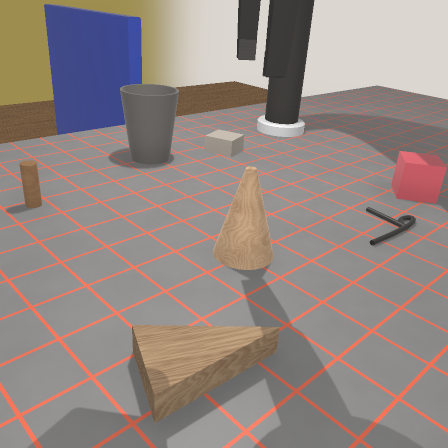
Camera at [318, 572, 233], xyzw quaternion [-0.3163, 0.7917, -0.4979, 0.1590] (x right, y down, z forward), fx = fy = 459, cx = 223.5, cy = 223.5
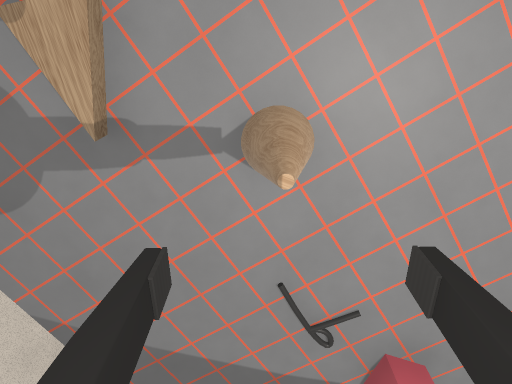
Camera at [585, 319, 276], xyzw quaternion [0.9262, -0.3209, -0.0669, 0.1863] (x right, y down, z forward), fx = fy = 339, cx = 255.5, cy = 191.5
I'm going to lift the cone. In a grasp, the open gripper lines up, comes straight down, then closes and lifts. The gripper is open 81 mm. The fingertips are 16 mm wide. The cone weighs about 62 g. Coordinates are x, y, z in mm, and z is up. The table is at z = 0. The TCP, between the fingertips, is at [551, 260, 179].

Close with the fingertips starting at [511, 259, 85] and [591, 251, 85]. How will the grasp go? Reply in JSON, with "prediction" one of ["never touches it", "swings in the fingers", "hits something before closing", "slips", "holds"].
{"prediction": "holds"}
